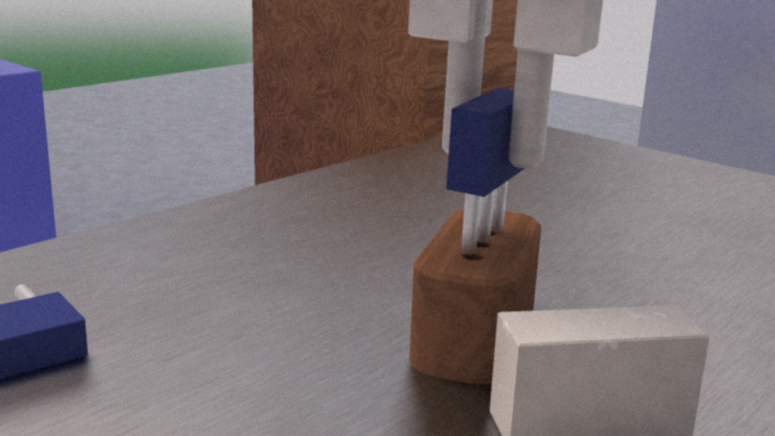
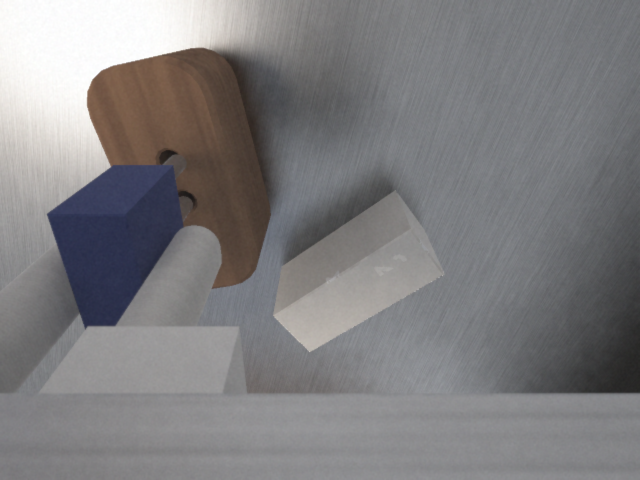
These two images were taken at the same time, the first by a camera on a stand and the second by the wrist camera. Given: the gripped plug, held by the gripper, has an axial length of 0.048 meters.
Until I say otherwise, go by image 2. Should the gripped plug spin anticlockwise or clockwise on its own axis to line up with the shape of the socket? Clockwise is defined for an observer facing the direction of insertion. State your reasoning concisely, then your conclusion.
Across its tip, its midline runs from (176,203) to (192,203)
Matched to the socket, that would run from (177,205) to (191,202)
So it's rolled about 11° clockwise
So: anticlockwise

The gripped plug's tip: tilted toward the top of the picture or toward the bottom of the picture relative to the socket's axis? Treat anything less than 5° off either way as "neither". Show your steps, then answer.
Tip at (184,203)
30 mm back along its center line: (146,257)
If it were straight, that would be at (144,257)
The difference has a component of 0.8 px toward the bottom of the picture
At about 4.03 px/mm, that's 0.8 / 4.03 = 0.2 mm
Its rear end leans asin(0.2 / 30) = 0° that way
So: neither

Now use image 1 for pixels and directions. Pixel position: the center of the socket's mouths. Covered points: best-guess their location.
(481,243)

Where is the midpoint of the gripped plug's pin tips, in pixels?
(482,240)

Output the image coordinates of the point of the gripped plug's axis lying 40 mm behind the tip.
(492,123)

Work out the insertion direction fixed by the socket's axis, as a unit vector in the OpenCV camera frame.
[-0.03, 0.94, 0.34]

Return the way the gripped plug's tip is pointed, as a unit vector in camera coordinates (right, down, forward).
[-0.04, 0.94, 0.35]

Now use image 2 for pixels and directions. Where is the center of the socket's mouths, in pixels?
(184,201)

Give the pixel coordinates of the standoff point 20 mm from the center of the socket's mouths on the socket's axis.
(159,233)

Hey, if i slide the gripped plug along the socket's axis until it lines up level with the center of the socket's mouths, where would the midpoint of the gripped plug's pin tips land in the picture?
(185,202)

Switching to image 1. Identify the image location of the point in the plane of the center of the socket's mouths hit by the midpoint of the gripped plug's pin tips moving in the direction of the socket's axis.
(482,243)

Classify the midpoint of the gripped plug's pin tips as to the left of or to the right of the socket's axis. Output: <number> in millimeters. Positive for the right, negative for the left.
0.4
